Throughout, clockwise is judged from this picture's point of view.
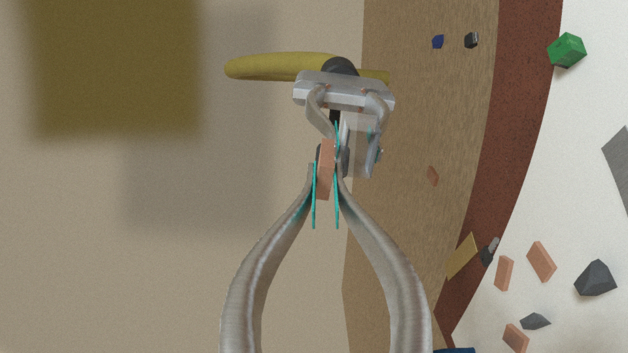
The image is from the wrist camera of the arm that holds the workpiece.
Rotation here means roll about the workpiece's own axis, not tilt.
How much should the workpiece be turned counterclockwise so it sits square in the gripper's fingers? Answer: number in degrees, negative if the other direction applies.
+9

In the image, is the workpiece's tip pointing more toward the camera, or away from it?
away
